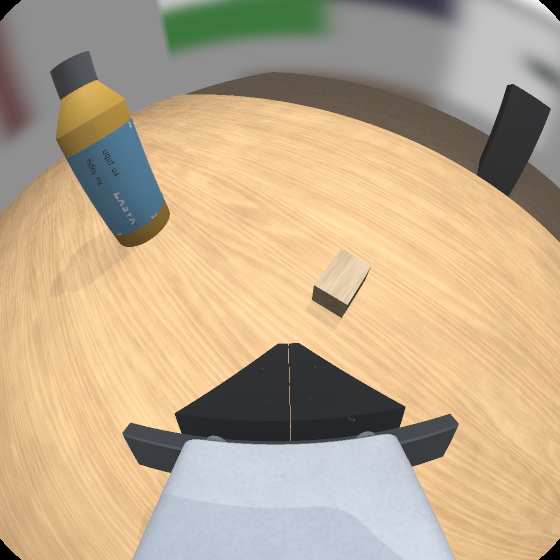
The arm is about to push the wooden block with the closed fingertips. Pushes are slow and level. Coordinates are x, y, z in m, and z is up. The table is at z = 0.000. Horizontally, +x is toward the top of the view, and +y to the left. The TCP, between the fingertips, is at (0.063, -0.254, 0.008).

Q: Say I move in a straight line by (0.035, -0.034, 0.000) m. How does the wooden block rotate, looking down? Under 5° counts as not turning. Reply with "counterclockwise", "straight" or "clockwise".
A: counterclockwise

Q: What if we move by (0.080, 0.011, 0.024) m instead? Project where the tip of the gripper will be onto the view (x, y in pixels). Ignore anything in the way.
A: (267, 205)

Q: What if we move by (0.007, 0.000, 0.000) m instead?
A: (288, 342)

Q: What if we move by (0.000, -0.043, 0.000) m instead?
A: (375, 350)
